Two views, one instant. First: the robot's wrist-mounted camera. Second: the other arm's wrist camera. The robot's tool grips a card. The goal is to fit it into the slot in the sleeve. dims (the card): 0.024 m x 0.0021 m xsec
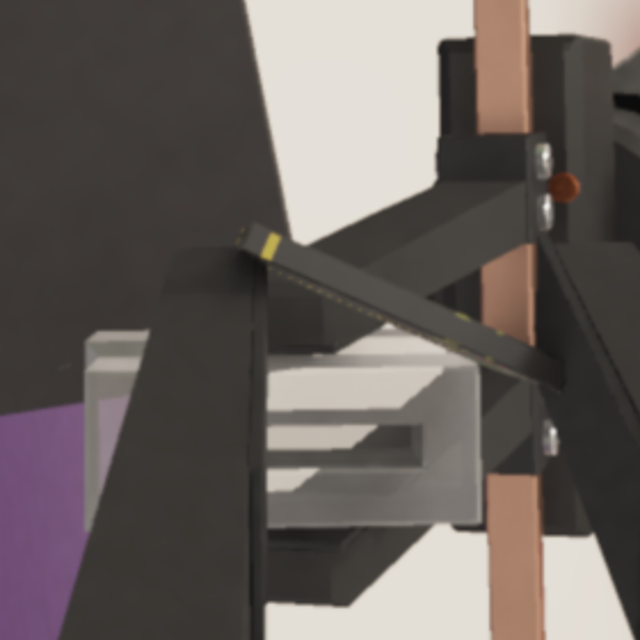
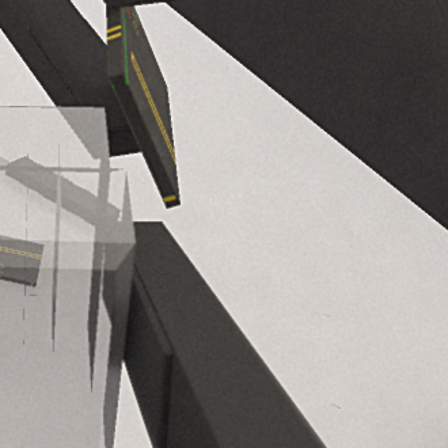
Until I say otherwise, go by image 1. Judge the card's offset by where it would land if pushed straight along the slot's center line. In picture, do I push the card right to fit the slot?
No

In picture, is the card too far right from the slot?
Yes

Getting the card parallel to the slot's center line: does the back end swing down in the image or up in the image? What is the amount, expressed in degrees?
Down, 2°

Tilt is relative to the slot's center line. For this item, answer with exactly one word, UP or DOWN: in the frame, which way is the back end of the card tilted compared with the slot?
UP

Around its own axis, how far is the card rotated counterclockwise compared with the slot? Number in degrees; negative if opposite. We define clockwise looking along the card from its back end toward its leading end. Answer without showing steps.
-25

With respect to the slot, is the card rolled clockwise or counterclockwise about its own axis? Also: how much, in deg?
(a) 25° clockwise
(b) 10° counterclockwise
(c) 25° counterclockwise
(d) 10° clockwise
a

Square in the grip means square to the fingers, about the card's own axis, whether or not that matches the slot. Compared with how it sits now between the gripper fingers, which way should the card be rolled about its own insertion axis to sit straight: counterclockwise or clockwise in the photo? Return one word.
counterclockwise

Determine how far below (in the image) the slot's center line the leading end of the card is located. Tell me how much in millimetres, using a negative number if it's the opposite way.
-14.2

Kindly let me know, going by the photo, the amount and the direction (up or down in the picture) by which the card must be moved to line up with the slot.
Down, 14.2 mm

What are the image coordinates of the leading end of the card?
(361,298)

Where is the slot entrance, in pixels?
(283,448)

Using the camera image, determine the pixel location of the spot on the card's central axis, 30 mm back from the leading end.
(404,306)

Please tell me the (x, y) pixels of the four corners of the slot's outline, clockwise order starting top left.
(142,429), (423,425), (423,467), (142,472)

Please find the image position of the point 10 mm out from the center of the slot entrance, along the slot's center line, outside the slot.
(284,465)

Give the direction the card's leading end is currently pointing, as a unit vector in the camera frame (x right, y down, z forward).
[-0.08, 0.08, 0.99]

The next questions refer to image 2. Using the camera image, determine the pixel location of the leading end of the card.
(145,144)

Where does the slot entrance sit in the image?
(40,221)

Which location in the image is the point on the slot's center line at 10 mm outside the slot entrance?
(40,178)

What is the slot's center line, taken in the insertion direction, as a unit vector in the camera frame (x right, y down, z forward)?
[-0.05, 0.57, -0.82]

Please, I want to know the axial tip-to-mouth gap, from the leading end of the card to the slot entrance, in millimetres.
9.2 mm

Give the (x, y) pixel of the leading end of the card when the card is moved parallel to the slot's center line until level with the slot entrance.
(151,183)

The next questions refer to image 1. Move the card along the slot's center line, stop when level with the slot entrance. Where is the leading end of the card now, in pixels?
(355,292)

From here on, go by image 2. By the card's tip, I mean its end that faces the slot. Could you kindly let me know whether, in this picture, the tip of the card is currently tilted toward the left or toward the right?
The tip is tilted toward the left.

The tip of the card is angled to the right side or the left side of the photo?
It is angled to the left side.
